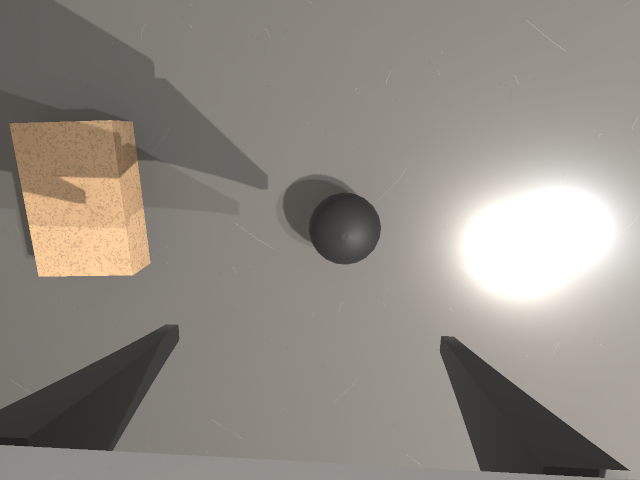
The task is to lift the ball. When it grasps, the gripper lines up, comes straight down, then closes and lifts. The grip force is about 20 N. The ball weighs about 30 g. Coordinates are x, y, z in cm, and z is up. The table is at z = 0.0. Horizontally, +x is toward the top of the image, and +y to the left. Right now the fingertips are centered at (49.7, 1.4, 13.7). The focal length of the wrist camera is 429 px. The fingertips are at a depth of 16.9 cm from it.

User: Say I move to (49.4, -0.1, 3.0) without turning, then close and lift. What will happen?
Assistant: It slips out as the fingers close.

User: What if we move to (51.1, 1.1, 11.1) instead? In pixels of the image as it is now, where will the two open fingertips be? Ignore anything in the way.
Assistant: (203, 278) and (435, 287)

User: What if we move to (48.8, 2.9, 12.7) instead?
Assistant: (155, 341) and (398, 352)

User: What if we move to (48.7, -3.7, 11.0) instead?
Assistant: (311, 327) and (539, 337)
